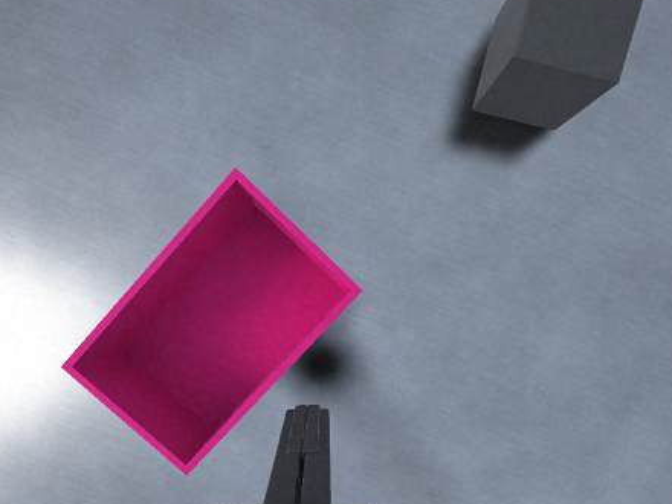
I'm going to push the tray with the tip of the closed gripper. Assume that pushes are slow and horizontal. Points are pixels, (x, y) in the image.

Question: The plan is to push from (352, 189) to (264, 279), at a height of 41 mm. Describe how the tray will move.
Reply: It slides along with almost no turn.
